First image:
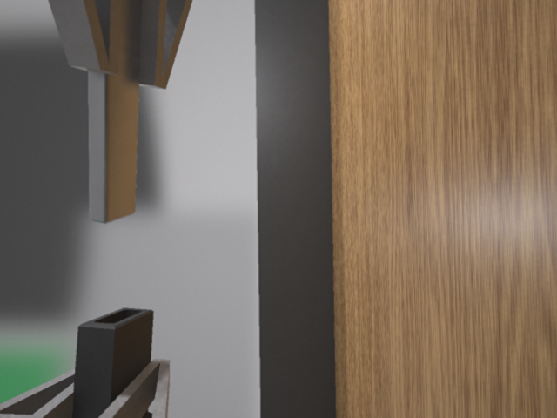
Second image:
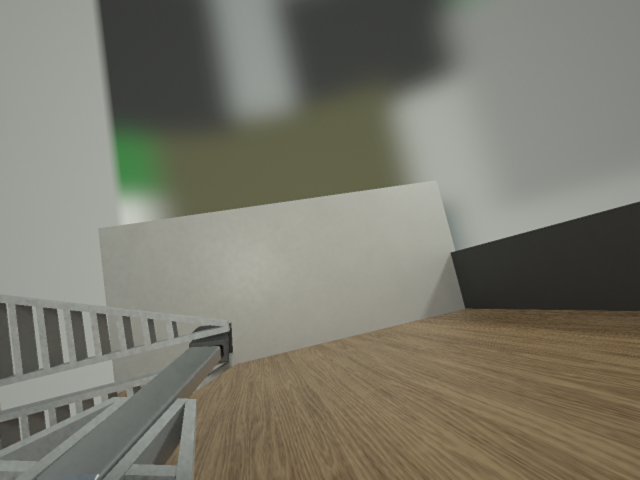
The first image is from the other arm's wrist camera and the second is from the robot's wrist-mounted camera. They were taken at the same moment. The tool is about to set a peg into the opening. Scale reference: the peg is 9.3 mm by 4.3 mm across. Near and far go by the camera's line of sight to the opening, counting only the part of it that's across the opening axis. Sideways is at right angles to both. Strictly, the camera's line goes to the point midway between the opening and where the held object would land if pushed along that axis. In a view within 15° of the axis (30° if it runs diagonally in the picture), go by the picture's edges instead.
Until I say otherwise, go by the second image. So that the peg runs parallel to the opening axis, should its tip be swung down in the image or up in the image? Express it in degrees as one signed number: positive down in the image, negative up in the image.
11

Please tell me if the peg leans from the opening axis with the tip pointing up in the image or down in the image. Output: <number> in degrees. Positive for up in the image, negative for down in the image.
11

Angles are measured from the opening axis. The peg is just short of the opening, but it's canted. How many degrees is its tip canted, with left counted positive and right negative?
-16°

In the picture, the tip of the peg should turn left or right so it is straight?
left

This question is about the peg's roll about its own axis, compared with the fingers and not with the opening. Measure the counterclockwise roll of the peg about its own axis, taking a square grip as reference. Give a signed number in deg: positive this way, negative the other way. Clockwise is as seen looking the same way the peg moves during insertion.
4

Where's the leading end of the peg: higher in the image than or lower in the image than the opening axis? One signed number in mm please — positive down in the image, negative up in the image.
-3.1

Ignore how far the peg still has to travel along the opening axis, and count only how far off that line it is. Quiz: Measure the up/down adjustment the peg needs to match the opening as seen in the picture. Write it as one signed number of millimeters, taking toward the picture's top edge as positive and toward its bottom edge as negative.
-3.1 mm

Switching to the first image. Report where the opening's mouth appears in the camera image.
(119, 316)

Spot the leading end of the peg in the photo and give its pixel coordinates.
(113, 217)

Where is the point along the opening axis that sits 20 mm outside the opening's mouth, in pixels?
(125, 220)

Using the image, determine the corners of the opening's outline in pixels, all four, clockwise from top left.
(91, 322), (124, 309), (143, 310), (113, 324)

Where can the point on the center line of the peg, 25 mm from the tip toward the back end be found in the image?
(115, 95)

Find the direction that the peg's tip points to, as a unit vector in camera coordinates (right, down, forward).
[-0.15, 0.96, 0.24]

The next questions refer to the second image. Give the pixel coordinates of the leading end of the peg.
(205, 353)

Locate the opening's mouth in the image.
(209, 353)

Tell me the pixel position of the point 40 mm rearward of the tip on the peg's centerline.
(118, 440)

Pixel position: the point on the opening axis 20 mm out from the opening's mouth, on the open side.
(204, 364)

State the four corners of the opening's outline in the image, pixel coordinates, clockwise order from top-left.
(193, 348), (223, 344), (224, 357), (194, 362)

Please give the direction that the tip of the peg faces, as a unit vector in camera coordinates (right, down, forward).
[0.02, -0.03, 1.00]

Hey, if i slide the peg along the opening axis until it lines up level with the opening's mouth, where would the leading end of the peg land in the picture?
(209, 343)

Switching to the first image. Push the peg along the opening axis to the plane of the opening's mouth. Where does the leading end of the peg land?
(107, 314)

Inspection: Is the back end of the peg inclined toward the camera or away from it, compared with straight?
The back end is inclined 19° toward the camera.

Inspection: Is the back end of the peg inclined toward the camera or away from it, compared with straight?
The back end is inclined 19° toward the camera.

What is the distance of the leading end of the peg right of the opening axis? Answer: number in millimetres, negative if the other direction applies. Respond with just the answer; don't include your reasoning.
-2.3

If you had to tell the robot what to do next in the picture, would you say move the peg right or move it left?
I'd say move it right.
